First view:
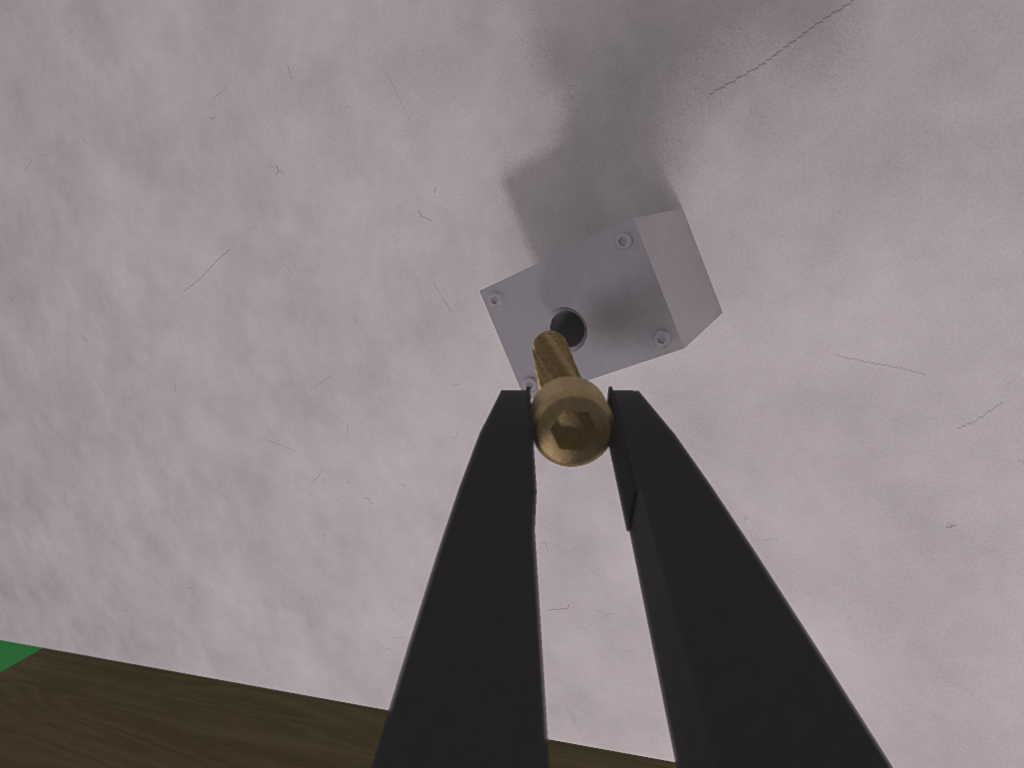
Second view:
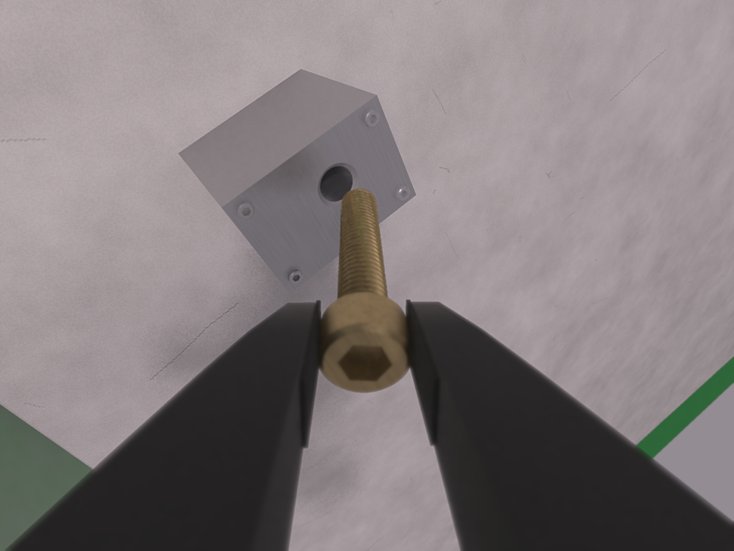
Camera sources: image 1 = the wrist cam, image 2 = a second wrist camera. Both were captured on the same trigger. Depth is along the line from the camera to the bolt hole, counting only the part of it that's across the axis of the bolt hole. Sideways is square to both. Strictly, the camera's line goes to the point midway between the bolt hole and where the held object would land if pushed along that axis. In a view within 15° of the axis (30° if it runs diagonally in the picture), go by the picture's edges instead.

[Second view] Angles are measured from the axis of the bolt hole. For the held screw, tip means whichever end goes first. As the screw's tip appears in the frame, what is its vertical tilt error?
Tip tilted up

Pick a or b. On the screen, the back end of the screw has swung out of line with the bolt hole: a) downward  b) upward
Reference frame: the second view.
a

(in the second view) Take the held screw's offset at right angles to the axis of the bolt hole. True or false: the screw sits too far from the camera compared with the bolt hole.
False

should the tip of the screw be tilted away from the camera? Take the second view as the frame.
no

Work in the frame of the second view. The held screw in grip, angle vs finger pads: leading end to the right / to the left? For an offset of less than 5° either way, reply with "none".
none
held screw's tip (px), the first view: (549, 347)
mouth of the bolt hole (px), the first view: (565, 330)
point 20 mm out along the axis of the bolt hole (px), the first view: (540, 342)
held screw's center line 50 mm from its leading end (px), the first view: (563, 396)
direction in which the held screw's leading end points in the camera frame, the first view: [-0.02, -0.31, 0.95]
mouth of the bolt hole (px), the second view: (338, 185)
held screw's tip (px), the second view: (358, 204)
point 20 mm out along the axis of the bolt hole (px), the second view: (367, 205)
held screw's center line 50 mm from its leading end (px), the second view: (362, 293)
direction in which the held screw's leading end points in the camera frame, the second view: [-0.03, -0.55, 0.83]
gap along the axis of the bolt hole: 20.2 mm
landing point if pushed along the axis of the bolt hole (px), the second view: (330, 184)
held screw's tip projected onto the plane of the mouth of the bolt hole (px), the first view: (573, 334)
